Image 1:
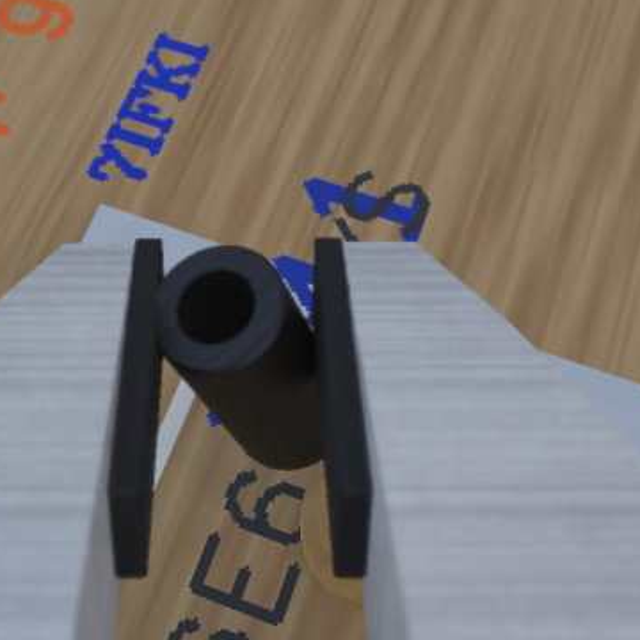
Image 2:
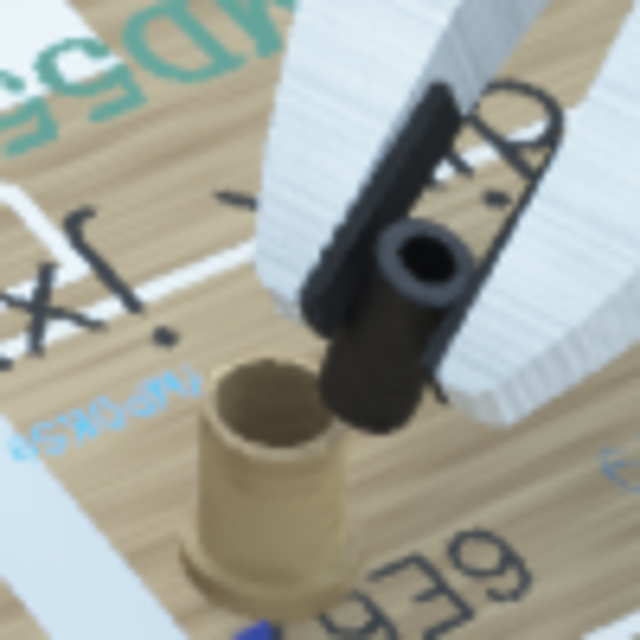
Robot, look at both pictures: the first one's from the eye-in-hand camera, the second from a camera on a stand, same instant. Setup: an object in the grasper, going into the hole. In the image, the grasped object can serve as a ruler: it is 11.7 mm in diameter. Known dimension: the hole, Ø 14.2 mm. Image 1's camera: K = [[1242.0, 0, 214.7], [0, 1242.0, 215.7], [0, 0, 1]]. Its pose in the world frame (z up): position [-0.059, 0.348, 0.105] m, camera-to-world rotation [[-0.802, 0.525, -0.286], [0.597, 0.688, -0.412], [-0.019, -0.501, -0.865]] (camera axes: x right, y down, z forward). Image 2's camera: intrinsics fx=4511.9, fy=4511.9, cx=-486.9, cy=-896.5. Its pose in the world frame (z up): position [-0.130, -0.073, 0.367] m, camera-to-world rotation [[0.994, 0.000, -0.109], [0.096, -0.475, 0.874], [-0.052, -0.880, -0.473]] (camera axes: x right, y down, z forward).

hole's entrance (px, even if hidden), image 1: (411, 462)
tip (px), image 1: (290, 412)
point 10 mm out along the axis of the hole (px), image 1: (423, 428)
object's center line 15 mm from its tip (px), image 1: (248, 352)
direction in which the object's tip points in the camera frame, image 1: [0.30, 0.48, 0.83]
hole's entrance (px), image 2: (274, 403)
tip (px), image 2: (366, 390)
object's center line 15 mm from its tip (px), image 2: (403, 311)
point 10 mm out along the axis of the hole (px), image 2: (277, 339)
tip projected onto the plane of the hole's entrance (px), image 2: (363, 461)
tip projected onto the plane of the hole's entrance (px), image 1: (287, 450)
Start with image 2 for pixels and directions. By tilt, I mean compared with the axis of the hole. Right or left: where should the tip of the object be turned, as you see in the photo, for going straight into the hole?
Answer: right
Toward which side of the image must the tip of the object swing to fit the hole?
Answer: Right
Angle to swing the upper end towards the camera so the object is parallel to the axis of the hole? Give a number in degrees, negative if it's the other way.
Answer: -9
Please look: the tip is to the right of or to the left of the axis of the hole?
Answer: right
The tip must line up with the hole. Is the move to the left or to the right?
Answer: left
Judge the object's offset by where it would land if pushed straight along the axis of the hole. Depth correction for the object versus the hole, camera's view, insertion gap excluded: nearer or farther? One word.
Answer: farther
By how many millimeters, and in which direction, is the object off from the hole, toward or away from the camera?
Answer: 7.9 mm toward the camera
